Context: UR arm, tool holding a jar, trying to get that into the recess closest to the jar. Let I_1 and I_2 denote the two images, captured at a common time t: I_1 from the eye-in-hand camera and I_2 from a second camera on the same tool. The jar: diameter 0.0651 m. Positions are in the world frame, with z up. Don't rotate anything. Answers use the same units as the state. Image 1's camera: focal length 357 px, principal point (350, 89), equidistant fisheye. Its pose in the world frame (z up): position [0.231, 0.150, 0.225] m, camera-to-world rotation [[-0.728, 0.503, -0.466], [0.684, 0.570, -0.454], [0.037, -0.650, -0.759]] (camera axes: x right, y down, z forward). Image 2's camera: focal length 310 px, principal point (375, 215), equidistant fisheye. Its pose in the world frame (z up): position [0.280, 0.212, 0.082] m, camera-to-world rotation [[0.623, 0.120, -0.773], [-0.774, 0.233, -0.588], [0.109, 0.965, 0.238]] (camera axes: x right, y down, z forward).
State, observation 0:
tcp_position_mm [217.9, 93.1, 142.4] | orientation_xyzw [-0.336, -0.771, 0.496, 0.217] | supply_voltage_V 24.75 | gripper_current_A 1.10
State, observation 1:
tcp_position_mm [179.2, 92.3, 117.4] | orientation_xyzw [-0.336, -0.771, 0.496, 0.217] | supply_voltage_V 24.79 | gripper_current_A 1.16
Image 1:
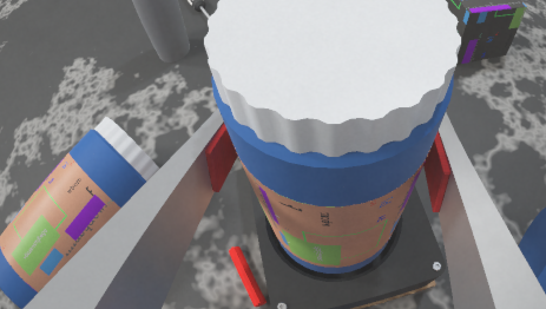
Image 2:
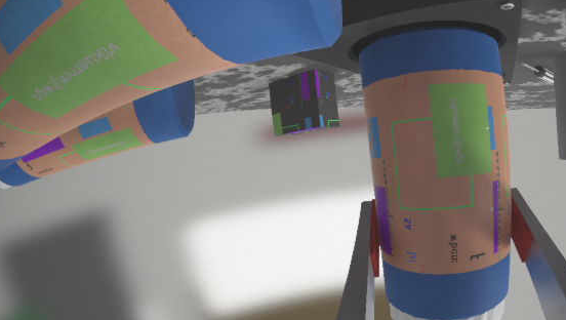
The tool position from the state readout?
[179.2, 92.3, 117.4]
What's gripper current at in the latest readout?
1.16 A
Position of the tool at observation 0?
[217.9, 93.1, 142.4]
